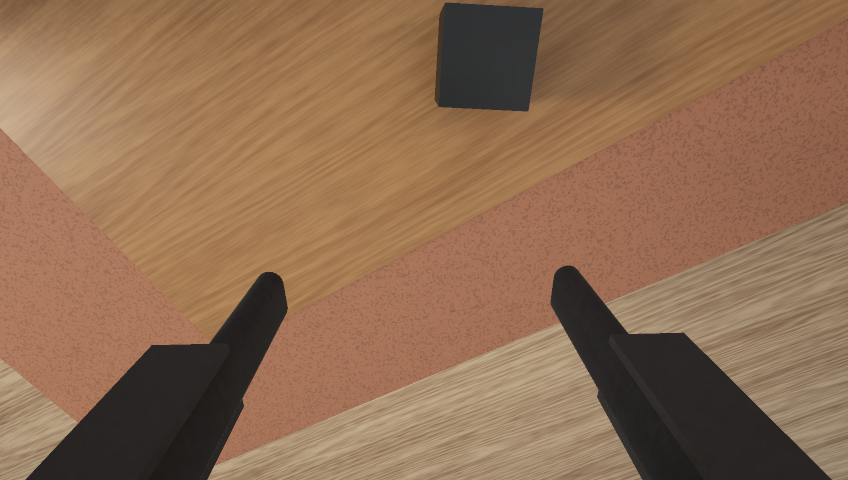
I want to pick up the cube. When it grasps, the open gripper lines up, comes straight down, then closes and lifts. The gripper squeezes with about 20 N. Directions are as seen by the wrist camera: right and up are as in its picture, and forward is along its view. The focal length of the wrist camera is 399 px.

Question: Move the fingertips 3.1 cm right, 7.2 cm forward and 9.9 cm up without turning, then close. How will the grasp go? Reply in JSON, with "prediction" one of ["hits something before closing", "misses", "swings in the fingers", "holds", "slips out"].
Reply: {"prediction": "holds"}
